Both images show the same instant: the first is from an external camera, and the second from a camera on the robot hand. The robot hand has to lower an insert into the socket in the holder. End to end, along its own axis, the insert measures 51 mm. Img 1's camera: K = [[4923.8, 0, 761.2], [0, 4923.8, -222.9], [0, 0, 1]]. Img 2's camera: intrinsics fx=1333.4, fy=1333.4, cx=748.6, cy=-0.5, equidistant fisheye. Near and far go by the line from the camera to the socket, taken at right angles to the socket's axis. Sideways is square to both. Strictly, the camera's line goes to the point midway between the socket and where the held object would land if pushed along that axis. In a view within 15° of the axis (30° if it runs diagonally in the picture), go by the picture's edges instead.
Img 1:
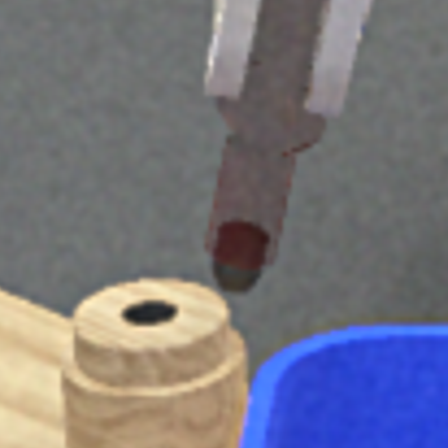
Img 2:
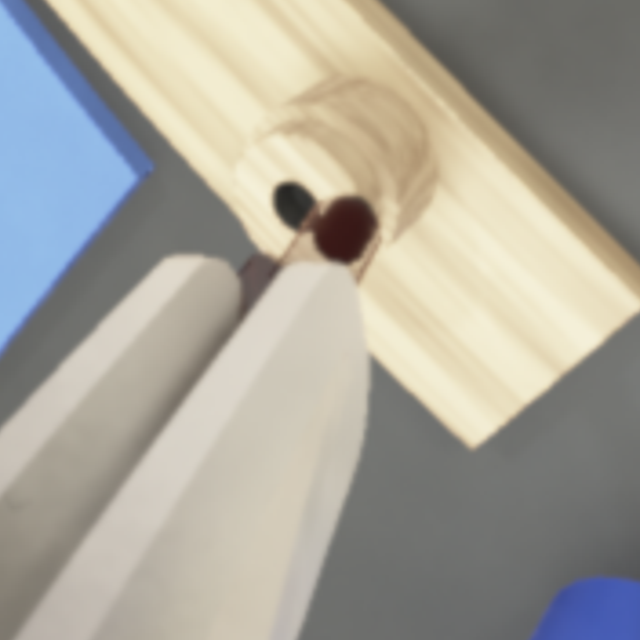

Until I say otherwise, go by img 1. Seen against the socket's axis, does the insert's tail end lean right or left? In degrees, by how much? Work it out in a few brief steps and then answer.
Tip at (233, 285)
30 mm back along its center line: (274, 84)
If it were straight, that would be at (221, 78)
The difference has a component of 53.0 px right
At about 7.69 px/mm, that's 53.0 / 7.69 = 6.9 mm
Its tail end leans asin(6.9 / 30) = 13° that way, so its tip points left
=> 13 degrees right
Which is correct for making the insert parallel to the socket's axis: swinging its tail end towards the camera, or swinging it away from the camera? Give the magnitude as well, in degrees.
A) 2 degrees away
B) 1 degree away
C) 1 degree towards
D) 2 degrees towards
A
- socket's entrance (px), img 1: (149, 313)
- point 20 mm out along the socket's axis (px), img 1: (141, 175)
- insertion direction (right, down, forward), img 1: [0.01, 0.94, 0.35]
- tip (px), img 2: (356, 211)
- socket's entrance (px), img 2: (295, 207)
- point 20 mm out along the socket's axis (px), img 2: (211, 273)
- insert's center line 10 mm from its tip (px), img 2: (334, 248)
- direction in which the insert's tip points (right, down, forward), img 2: [0.00, -0.29, 0.96]
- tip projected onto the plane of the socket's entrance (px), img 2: (365, 203)
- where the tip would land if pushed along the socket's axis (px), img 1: (234, 303)
